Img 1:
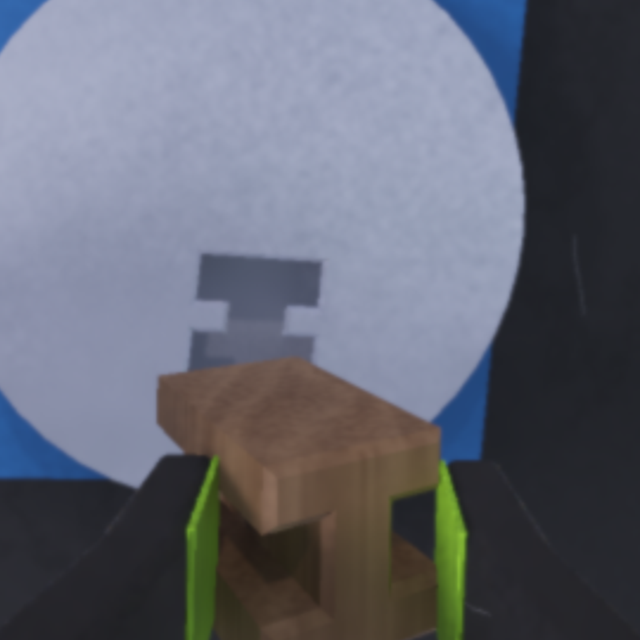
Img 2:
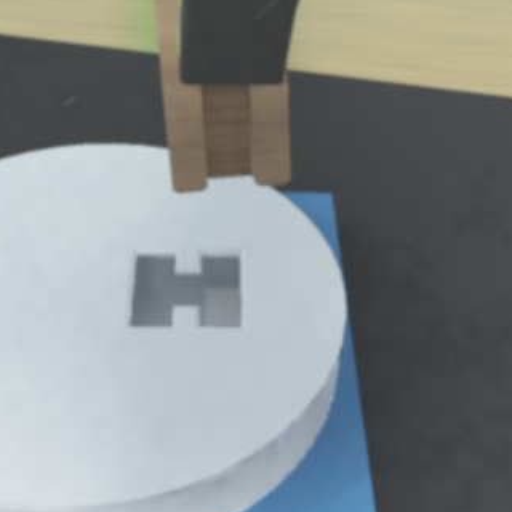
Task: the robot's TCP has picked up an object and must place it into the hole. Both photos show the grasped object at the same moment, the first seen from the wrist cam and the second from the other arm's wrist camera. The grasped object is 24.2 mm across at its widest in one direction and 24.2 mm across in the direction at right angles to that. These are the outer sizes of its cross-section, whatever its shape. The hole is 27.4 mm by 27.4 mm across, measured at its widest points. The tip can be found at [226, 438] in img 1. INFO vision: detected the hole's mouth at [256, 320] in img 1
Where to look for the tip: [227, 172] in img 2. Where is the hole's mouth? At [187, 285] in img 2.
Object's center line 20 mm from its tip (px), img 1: [278, 483]
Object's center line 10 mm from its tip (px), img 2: [224, 126]
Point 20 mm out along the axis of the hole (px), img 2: [185, 224]
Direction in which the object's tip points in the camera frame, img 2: [0.06, 0.89, 0.46]
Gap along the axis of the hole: 40.7 mm
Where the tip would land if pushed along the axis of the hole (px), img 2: [224, 307]
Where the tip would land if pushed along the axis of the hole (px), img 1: [216, 362]

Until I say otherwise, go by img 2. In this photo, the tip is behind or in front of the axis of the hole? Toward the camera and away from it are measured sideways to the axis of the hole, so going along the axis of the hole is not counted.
In front

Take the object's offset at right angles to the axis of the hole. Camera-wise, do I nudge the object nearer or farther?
farther

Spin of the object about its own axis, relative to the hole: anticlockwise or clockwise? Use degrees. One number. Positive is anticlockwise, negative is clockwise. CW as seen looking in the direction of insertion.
4.7

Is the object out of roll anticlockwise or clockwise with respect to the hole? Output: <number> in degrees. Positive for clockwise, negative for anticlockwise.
-4.7

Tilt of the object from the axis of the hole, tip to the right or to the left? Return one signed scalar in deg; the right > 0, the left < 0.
4.1

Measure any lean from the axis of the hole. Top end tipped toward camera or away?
away

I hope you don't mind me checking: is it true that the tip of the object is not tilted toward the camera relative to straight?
No

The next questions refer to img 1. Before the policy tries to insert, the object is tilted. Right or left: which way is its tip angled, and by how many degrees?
Left, 18.2 degrees

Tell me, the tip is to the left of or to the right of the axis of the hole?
Left

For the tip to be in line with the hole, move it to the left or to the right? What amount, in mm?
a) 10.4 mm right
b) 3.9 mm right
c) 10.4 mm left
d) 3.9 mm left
a
